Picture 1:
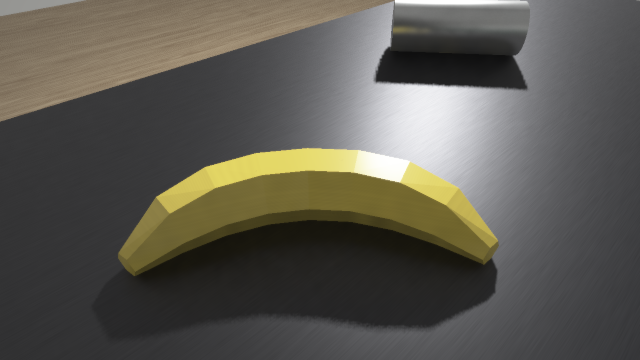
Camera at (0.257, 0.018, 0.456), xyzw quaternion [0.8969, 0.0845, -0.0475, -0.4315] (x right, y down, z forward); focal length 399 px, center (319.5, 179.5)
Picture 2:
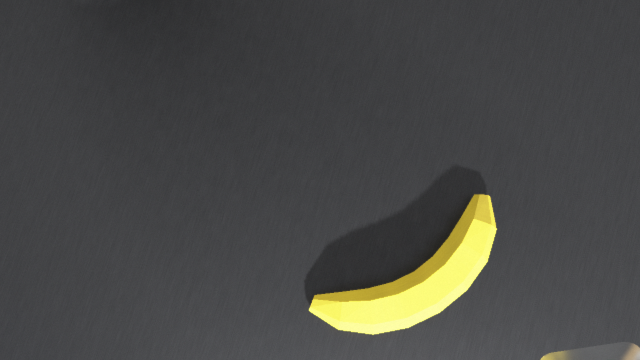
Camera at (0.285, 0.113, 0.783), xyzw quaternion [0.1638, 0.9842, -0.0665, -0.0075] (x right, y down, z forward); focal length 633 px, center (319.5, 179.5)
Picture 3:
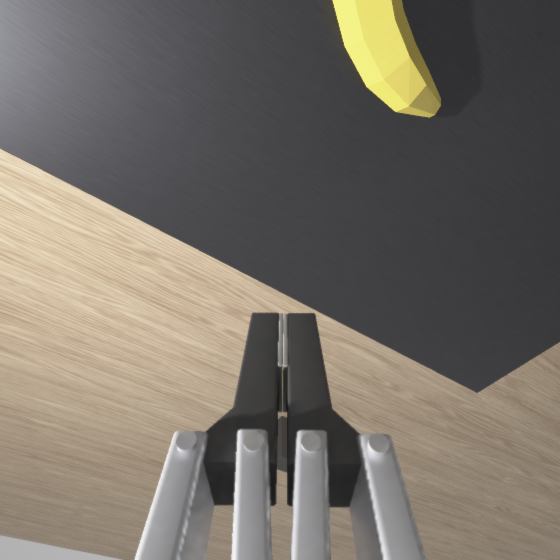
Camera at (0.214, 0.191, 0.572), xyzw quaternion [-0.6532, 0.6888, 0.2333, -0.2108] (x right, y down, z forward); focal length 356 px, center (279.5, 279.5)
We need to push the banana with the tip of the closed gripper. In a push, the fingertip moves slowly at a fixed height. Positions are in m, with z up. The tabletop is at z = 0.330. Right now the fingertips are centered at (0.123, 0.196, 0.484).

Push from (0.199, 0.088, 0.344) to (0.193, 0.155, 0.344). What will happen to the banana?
It slides, and turns clockwise by about 35° (seen from above).
